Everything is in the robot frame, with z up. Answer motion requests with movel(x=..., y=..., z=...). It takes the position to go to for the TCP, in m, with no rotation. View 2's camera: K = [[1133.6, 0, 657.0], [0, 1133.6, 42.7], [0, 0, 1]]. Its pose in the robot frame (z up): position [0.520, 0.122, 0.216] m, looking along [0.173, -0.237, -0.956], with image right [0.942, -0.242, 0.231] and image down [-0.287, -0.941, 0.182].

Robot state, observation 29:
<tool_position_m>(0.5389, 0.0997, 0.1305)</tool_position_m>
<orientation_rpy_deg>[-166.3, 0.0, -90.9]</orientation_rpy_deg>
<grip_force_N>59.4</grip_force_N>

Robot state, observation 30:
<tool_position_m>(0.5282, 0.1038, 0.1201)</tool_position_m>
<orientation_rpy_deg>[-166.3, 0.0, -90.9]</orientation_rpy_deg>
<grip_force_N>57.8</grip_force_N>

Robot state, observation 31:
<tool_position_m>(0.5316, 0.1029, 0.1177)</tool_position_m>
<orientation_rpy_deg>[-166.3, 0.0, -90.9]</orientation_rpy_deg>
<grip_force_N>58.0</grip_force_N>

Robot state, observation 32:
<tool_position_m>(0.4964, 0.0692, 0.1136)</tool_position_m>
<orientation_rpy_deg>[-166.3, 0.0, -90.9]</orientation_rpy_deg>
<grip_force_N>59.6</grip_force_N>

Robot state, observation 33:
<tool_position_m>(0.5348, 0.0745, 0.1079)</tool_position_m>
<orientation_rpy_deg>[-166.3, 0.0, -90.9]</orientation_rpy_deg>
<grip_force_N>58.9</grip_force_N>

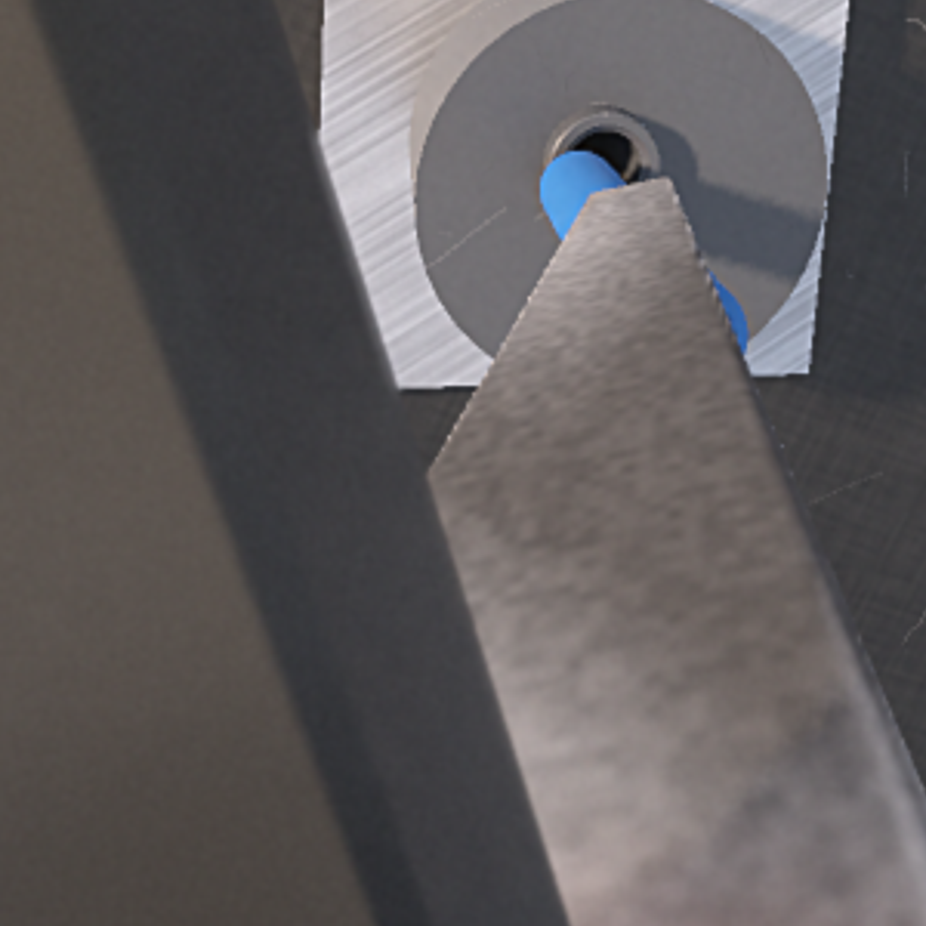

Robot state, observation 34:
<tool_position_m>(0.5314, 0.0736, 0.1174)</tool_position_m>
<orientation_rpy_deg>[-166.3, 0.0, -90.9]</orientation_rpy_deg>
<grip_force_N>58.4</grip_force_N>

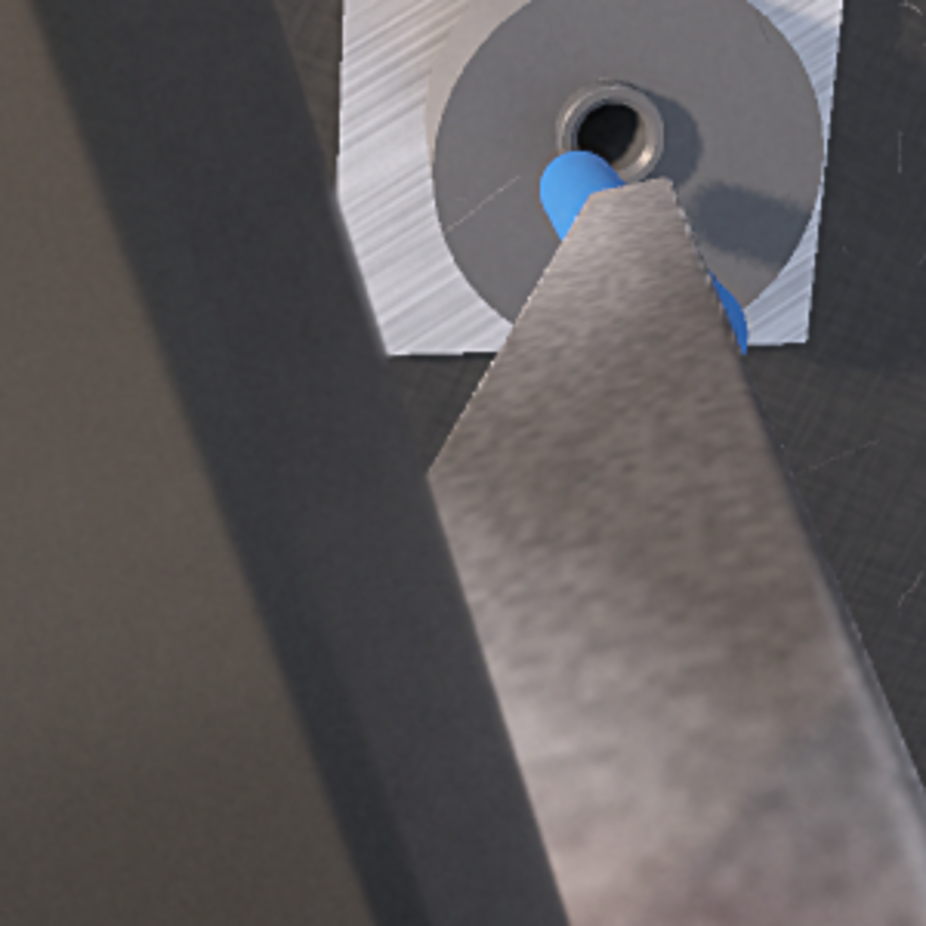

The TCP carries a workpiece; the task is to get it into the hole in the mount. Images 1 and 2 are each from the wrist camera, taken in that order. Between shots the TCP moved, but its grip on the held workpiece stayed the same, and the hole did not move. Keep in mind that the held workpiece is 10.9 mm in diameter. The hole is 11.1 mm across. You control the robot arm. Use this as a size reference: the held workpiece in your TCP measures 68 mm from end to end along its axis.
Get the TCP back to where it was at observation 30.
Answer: movel(x=0.5282, y=0.1038, z=0.1201)

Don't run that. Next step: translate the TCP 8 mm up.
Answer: movel(x=0.5314, y=0.0736, z=0.1254)
